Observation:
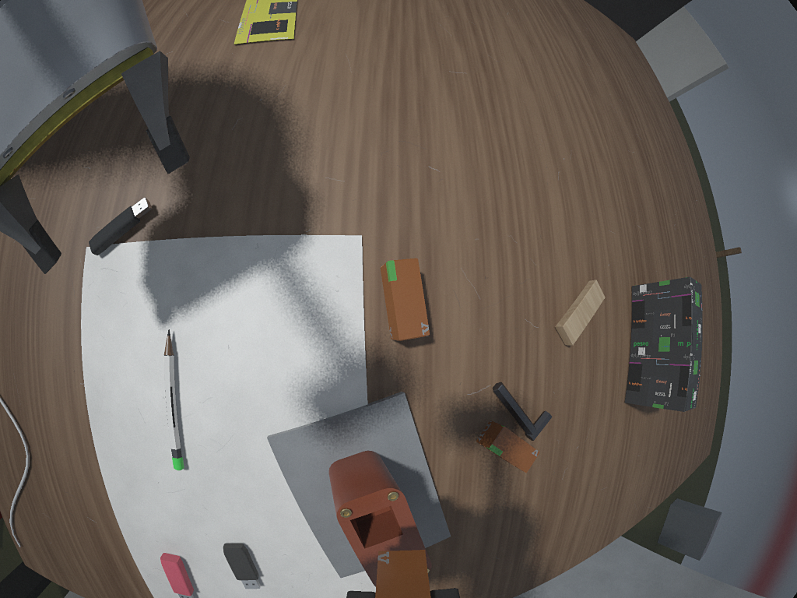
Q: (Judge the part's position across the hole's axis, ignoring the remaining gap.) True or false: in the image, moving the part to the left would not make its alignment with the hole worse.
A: True
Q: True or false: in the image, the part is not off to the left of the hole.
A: True
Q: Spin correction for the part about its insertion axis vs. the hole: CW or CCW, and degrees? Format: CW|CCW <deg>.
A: CCW 15.1
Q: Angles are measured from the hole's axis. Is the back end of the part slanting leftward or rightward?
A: It slants leftward.
